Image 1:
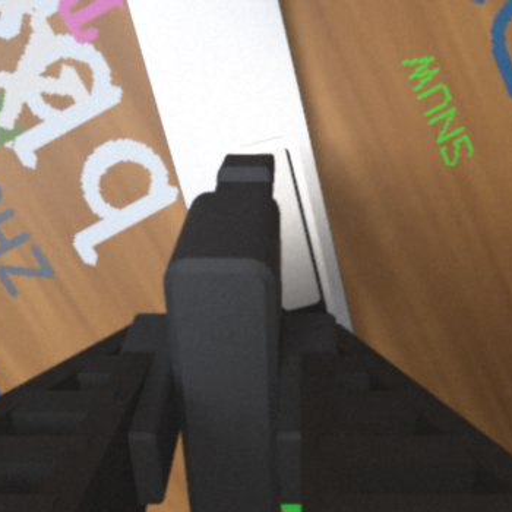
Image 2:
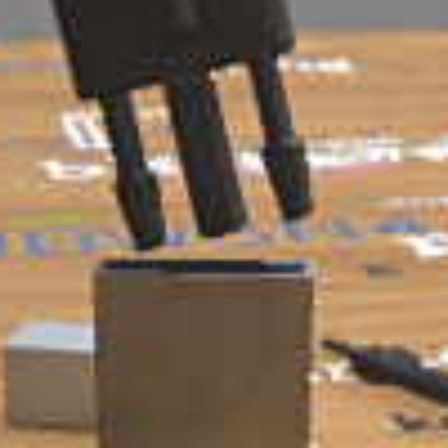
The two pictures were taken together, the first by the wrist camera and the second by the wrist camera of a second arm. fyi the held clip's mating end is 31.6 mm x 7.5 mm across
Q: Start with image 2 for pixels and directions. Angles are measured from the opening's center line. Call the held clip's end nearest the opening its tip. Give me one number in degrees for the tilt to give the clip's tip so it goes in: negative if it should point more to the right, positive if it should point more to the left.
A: +14°

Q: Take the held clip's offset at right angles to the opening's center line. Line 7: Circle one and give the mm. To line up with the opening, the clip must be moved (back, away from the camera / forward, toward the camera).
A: Forward, toward the camera, 4.9 mm

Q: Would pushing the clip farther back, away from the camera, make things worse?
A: Yes

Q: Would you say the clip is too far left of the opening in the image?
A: No

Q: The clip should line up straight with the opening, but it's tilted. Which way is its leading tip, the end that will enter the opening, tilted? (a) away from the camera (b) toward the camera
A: b

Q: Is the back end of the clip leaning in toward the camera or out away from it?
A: away

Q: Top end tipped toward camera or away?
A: away
